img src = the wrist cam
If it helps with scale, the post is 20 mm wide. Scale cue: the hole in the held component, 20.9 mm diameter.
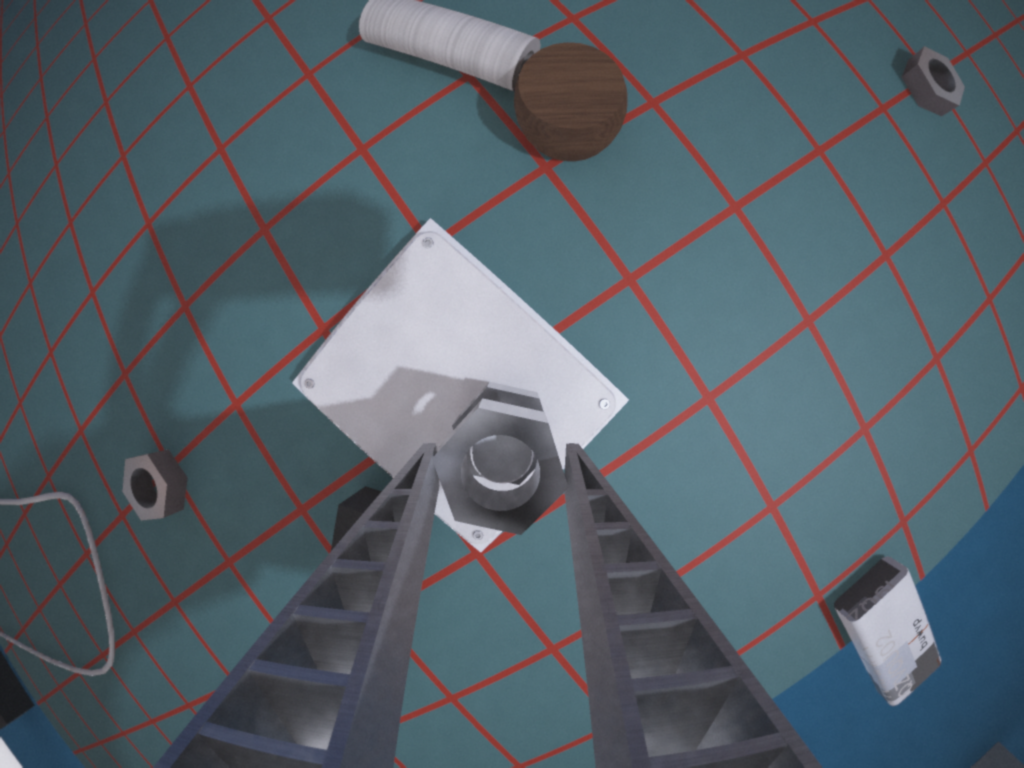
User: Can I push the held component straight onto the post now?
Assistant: Yes. It's lined up and straight, so push it straight on.
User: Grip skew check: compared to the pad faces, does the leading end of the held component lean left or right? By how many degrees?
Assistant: 0°
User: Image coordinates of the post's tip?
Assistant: [501, 453]
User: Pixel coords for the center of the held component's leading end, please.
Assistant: [502, 457]
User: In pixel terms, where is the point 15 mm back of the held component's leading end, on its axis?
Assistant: [500, 471]
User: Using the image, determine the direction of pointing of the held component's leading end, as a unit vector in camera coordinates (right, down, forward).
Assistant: [0.01, -0.11, 0.99]
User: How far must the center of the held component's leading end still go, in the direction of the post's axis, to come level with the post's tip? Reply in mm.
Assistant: Unclear when looking along the axis: roughly 0 to 8 mm. A look from the side would settle it.
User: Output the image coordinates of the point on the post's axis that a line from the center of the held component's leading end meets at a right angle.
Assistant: [501, 456]
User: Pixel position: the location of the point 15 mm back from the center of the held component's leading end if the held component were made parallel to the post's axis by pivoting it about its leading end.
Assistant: [500, 471]
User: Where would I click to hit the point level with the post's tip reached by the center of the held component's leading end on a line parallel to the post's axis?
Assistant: [502, 454]
